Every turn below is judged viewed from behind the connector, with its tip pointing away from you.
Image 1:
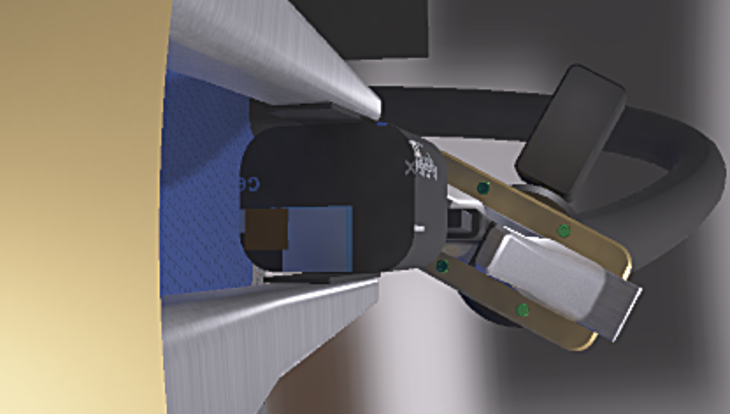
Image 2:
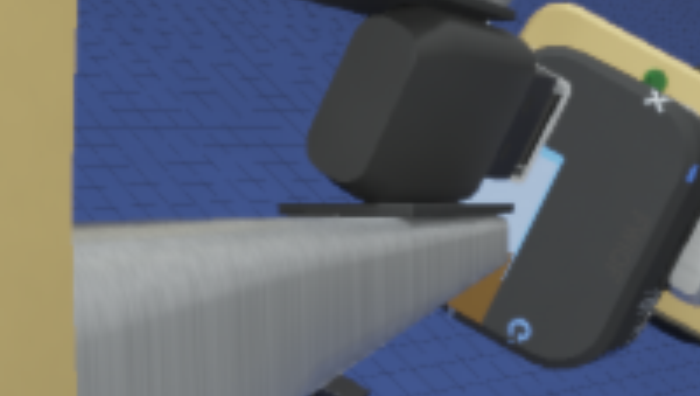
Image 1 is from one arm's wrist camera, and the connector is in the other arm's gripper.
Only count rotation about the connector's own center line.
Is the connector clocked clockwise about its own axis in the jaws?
Yes
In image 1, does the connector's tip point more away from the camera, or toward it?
Toward
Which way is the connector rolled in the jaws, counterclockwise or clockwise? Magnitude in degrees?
28° clockwise
